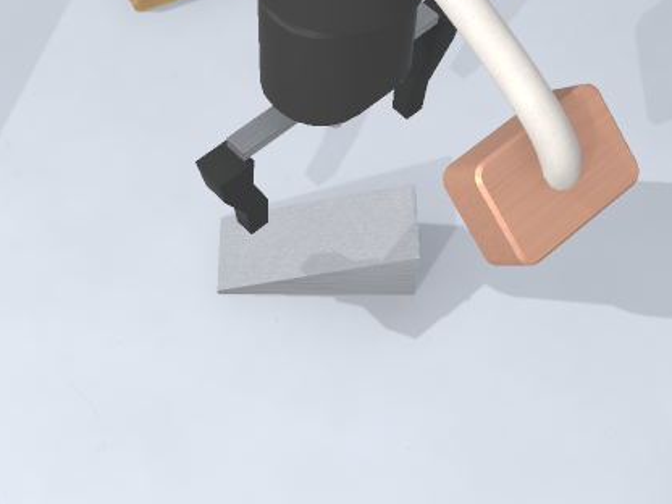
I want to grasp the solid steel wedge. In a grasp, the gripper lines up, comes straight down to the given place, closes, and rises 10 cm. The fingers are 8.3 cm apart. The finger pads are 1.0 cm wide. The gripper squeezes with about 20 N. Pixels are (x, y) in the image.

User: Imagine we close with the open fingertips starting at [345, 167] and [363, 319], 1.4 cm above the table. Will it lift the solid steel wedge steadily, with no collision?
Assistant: Yes.
